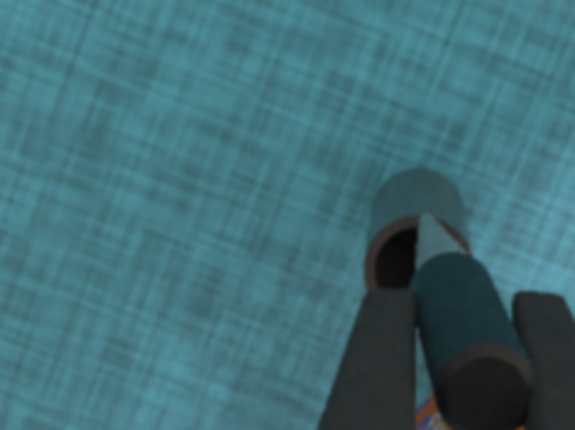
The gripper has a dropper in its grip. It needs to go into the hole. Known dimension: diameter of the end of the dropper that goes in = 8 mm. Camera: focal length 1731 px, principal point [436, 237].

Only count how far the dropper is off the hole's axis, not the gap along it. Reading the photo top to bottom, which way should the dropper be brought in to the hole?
Toward the bottom
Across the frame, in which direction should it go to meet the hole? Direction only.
left
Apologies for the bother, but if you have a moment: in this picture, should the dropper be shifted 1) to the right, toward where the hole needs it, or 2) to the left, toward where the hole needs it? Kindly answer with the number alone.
2
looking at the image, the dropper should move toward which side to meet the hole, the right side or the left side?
the left side
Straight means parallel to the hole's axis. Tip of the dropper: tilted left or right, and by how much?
Left by 4°
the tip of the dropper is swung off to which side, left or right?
left
